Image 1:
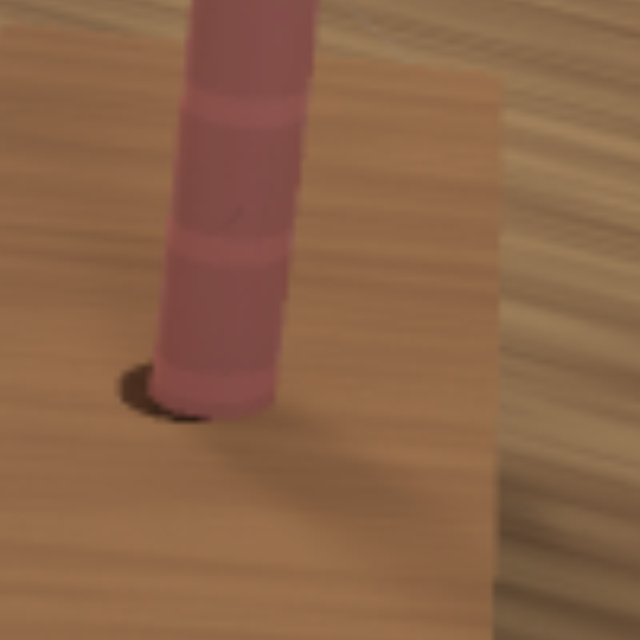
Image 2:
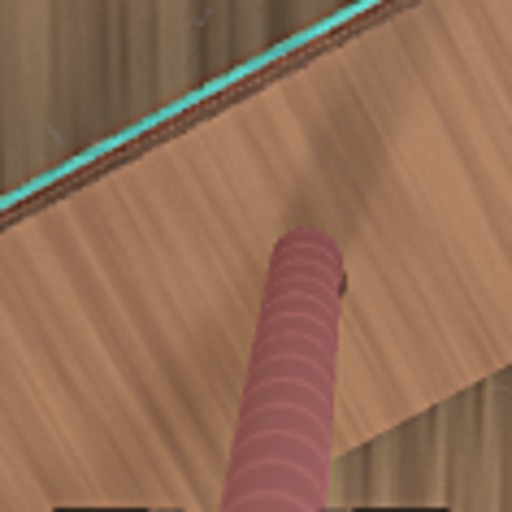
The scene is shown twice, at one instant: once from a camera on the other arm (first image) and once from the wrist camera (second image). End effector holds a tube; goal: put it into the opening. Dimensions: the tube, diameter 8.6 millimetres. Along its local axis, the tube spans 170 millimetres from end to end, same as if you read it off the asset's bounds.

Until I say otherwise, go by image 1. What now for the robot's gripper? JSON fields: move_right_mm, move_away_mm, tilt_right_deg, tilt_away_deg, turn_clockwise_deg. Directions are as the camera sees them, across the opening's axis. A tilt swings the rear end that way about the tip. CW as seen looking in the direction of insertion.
{"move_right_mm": -2.0, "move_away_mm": 1.2, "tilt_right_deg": 0, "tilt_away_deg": -5, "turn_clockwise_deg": 0}
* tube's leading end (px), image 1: [213, 393]
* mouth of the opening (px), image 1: [184, 390]
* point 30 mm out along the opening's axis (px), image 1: [225, 4]
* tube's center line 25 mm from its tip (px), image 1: [249, 62]
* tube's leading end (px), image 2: [306, 263]
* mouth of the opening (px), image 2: [306, 282]
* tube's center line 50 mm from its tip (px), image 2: [295, 348]
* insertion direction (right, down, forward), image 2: [-0.07, -0.26, 0.96]
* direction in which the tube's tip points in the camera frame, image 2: [0.00, -0.30, 0.96]
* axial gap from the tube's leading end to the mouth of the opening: 0.6 mm
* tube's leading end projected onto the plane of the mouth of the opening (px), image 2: [306, 262]
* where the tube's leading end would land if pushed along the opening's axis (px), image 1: [212, 399]
